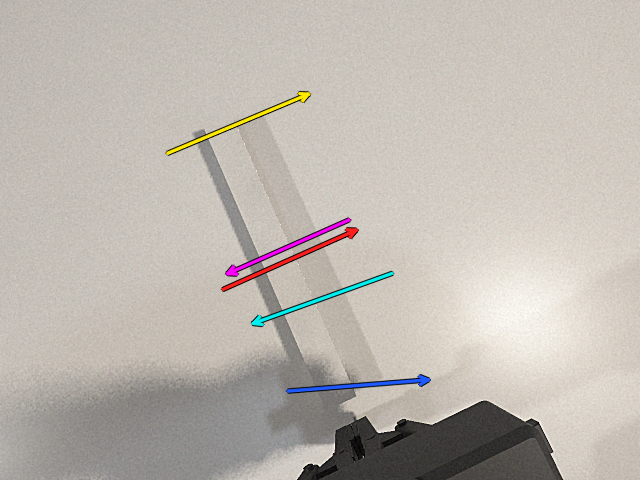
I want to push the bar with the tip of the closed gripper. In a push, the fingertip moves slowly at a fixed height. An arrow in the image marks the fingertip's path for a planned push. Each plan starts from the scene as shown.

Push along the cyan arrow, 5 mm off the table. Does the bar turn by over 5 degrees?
Yes

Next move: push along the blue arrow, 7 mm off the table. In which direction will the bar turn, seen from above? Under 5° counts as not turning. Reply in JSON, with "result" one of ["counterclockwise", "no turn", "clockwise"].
{"result": "counterclockwise"}
